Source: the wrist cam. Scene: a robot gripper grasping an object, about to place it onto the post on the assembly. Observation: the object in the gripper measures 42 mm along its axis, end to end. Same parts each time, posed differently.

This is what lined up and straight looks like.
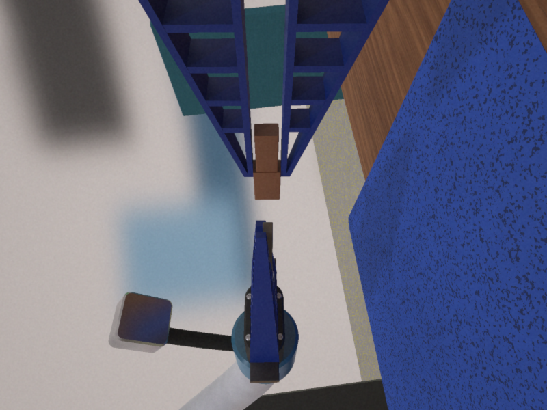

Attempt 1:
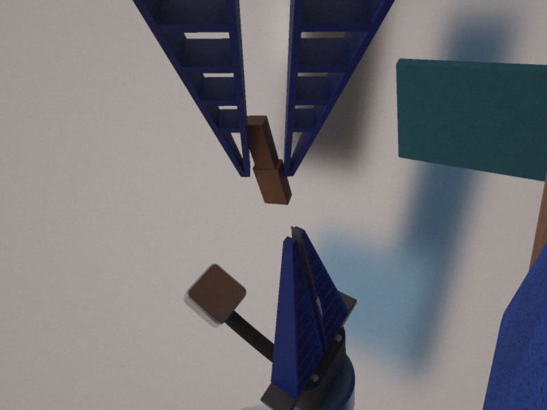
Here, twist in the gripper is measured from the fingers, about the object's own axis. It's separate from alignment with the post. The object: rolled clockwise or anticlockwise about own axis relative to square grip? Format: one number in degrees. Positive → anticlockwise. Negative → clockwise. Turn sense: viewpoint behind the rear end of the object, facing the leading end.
-19.5

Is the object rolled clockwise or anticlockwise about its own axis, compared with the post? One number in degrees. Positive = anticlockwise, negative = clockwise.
16.9

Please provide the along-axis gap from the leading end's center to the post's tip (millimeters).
18.4

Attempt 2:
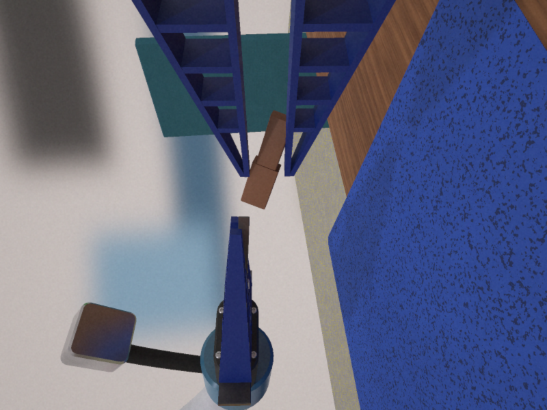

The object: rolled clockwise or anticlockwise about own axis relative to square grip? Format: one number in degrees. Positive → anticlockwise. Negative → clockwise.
-13.9

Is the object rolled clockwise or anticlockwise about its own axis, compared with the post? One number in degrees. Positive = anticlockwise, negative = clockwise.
-16.8

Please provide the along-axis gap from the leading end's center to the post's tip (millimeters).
12.4

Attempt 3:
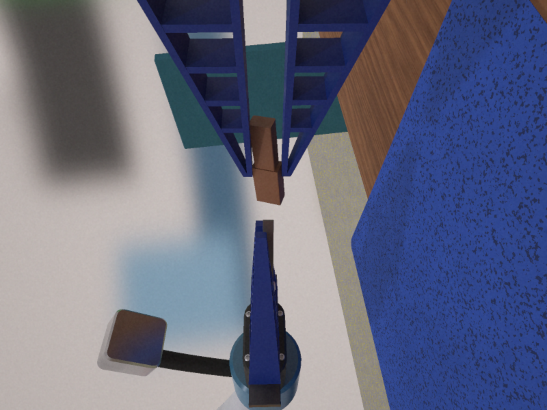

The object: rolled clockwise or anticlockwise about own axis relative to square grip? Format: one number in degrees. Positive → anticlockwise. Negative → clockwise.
-19.7

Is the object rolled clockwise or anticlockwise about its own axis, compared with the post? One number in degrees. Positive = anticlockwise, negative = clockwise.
-19.6

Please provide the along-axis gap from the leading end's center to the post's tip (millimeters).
17.2

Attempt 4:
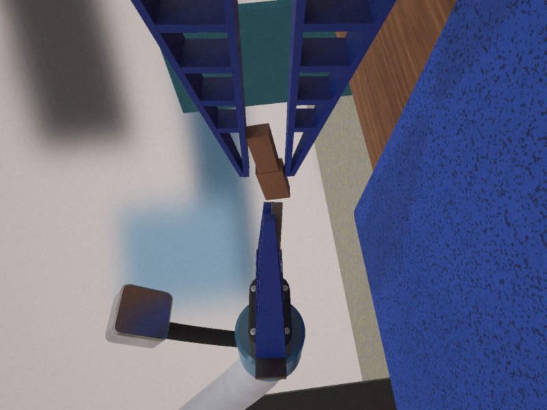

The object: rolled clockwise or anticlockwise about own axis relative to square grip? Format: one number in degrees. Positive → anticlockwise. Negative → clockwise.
0.0

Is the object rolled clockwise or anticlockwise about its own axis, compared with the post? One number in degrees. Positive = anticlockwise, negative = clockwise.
0.0

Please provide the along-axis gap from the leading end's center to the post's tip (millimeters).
8.3

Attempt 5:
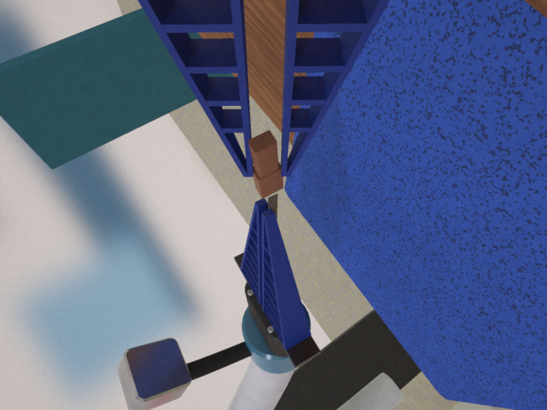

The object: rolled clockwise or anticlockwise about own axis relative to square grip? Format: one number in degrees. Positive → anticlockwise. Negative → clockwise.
27.4

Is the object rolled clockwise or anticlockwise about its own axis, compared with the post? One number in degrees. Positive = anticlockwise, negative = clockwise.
-0.9

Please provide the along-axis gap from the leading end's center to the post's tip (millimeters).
12.9

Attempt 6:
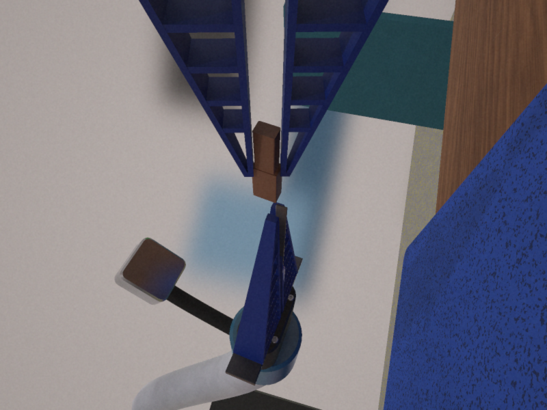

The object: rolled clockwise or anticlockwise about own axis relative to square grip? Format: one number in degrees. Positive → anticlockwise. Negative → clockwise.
-24.1

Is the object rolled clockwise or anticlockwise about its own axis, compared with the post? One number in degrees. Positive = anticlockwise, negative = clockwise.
-1.9

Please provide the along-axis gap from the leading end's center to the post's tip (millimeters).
0.1

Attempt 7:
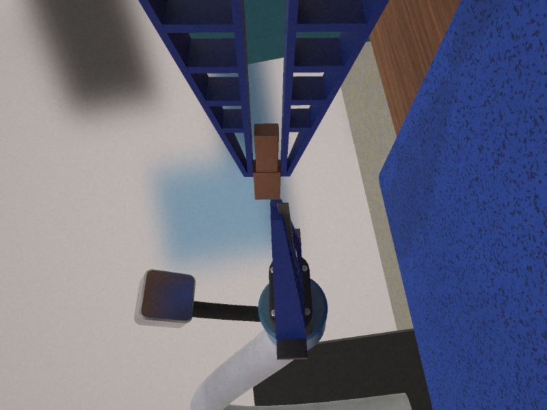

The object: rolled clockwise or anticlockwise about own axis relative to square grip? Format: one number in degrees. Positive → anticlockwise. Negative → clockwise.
0.0

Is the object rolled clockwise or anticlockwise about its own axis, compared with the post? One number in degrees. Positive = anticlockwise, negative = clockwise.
0.0

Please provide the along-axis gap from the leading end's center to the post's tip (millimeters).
1.9
